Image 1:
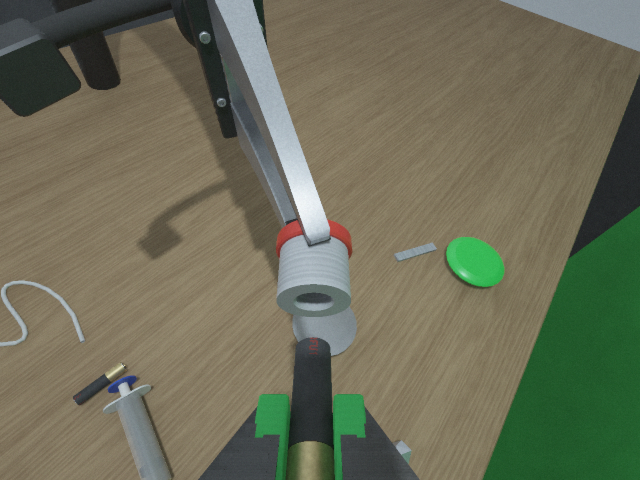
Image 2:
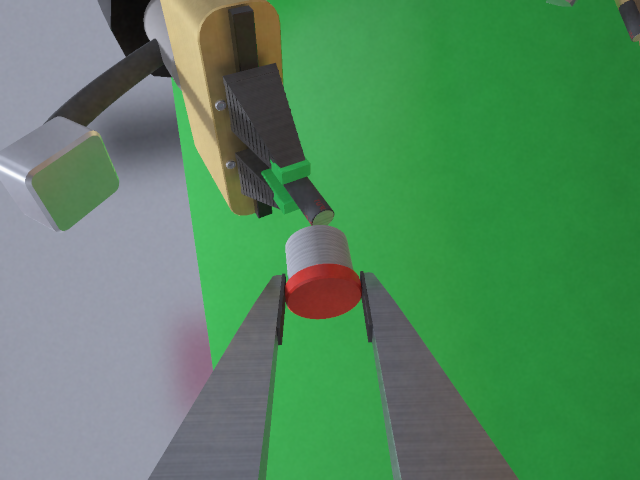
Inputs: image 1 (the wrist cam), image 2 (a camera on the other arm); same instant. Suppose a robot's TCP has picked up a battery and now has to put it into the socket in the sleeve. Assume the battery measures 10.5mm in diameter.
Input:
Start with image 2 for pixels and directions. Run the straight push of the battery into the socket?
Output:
Not yet. Swing the battery's rear end 21° right and 3° away from the camera, pivoting on its tip. Move the battery 4.1 mm left. Then push it straight in.
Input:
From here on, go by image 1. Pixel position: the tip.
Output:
(313, 348)
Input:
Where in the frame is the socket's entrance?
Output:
(313, 302)
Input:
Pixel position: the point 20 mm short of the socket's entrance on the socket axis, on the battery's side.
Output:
(313, 368)
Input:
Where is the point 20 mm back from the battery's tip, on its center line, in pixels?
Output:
(311, 413)
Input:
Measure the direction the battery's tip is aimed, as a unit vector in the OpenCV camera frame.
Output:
[0.00, -0.53, 0.84]
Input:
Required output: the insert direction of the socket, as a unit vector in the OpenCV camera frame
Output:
[0.00, -0.81, 0.59]
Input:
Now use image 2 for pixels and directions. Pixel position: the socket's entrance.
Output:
(316, 246)
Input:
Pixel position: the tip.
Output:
(323, 219)
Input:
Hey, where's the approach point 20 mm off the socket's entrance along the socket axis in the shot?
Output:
(311, 208)
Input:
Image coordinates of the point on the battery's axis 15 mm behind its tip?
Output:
(306, 195)
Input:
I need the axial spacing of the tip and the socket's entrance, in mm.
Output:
13.1
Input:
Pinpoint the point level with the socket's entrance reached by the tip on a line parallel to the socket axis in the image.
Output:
(327, 244)
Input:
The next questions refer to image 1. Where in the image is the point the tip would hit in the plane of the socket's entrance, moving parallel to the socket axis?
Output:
(313, 307)
